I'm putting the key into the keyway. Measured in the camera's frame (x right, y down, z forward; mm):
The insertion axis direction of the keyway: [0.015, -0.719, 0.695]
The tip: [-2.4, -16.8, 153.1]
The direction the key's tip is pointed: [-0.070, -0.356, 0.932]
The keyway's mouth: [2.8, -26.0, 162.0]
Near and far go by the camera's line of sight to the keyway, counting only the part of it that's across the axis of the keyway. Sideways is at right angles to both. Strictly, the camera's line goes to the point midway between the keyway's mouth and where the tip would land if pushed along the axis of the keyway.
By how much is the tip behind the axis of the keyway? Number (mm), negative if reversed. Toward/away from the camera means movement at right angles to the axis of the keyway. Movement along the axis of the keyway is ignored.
0

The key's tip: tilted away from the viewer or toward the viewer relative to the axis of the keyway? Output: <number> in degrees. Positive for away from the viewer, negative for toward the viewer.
25

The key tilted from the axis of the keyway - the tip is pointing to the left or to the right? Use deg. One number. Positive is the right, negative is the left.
-4

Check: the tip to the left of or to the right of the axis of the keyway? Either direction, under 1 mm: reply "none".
Left
